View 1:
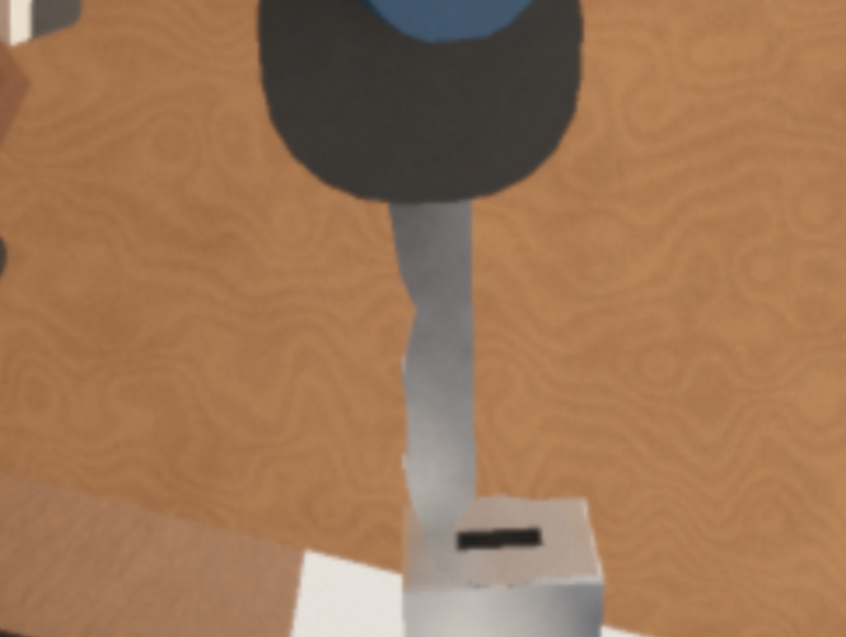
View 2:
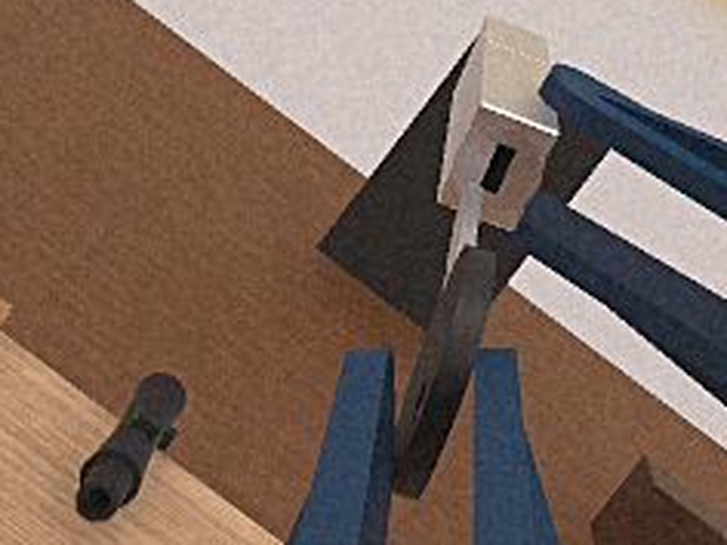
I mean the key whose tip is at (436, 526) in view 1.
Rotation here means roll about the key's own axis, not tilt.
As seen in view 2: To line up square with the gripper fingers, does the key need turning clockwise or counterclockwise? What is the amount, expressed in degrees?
Counterclockwise, 20°
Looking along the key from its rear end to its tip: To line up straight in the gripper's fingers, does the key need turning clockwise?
No
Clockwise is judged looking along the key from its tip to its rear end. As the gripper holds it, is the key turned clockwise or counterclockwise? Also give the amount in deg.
Counterclockwise, 20°
